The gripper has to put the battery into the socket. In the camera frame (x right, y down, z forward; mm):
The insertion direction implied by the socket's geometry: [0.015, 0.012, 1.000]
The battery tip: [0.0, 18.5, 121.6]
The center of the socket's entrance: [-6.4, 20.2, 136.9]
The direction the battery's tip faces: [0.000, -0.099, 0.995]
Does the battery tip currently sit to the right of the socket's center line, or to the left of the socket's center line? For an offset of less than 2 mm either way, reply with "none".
Right

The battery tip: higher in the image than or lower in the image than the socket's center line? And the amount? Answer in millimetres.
Higher, 1.5 mm

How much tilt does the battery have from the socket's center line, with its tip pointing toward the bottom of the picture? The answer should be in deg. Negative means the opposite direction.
-6

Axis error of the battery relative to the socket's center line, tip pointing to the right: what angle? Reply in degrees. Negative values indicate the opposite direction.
-1
